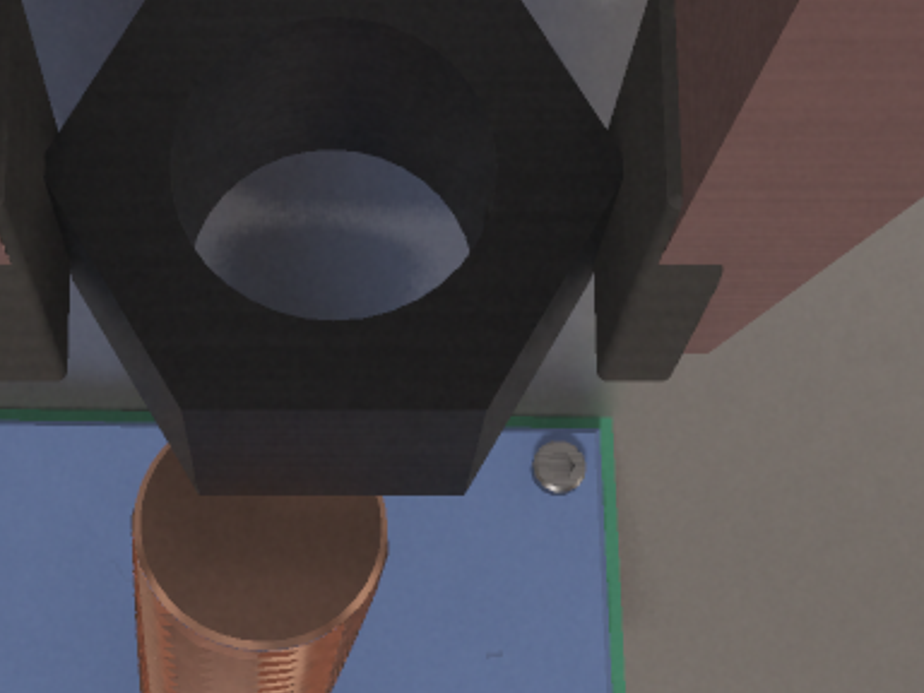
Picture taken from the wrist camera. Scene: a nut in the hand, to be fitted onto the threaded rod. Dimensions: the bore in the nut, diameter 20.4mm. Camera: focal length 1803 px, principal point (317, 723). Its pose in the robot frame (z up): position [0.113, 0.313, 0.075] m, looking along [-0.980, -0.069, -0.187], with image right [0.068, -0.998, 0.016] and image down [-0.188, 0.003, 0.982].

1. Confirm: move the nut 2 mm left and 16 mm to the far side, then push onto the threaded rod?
Not yet. That move goes the wrong way. Tilt the nut's rear end 4.6 degrees right, pivoting on its leading end. Shift the nut 2 mm left and 16 mm to the near side. Then slide it straight on.
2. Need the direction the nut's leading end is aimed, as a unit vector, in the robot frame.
[-1.00, -0.07, 0.00]
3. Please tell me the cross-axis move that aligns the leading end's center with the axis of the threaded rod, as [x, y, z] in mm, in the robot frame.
[0.1, 4.6, 15.1]
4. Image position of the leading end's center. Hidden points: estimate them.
(331, 281)
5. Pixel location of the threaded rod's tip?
(261, 523)
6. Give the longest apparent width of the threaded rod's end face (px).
241
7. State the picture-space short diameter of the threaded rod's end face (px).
229
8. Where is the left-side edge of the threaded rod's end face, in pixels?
(142, 500)
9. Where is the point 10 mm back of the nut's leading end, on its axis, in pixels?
(332, 217)
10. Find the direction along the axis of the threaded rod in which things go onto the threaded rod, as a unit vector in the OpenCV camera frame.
[-0.08, 0.19, 0.98]
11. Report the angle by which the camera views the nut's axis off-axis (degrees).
24.3
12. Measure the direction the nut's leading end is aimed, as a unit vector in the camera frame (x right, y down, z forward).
[0.00, 0.18, 0.98]
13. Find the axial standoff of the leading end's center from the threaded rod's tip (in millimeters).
10
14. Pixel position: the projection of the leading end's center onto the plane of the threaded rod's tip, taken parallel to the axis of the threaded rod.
(320, 336)
